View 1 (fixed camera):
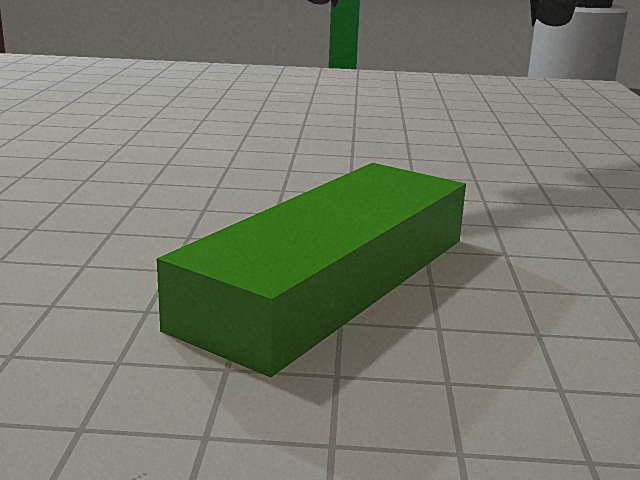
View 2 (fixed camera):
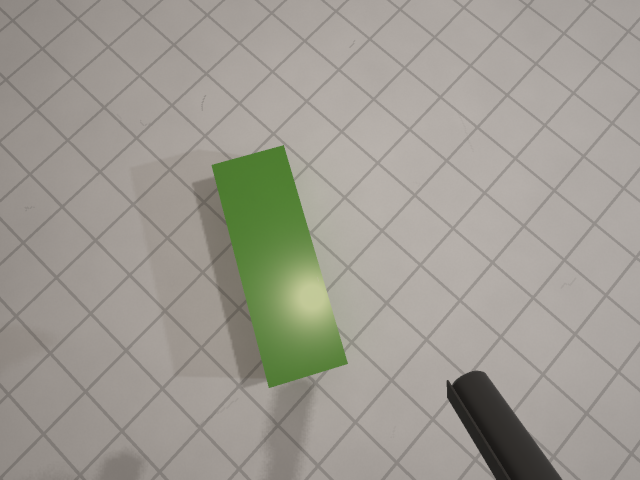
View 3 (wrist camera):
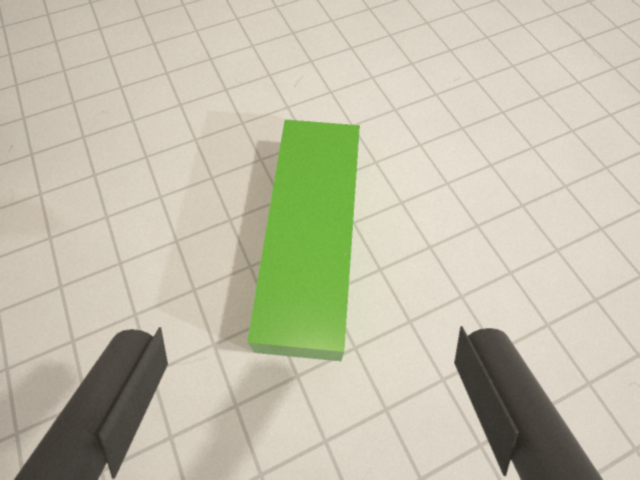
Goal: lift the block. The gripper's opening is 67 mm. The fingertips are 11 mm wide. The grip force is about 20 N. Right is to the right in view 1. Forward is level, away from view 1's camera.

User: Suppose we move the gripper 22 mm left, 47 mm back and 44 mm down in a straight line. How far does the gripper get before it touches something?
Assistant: All the way
